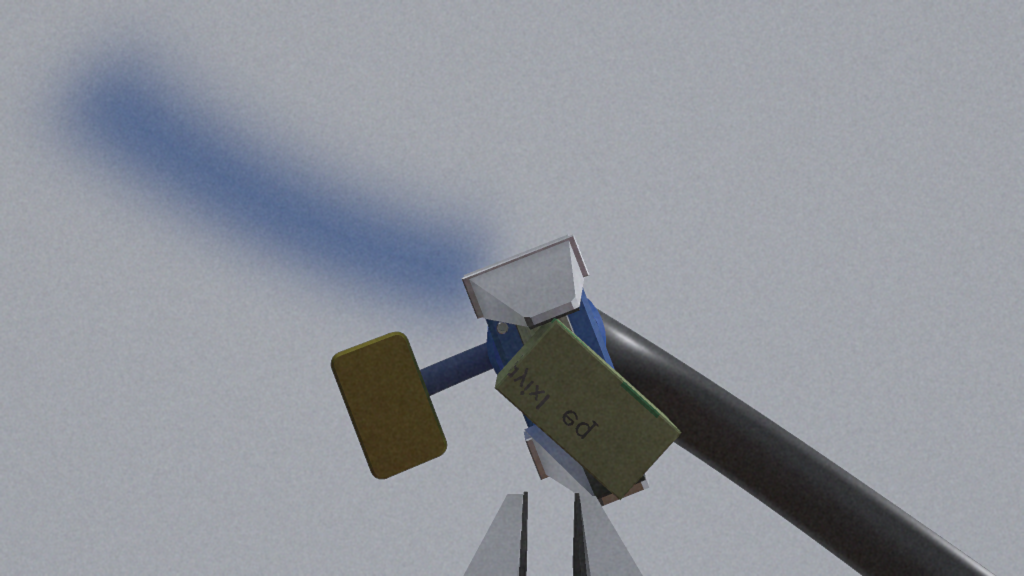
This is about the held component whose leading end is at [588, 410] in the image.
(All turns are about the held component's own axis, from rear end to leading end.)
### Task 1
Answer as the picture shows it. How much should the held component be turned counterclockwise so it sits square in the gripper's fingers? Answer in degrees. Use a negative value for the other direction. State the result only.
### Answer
-27

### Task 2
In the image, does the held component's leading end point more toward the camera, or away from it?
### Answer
toward
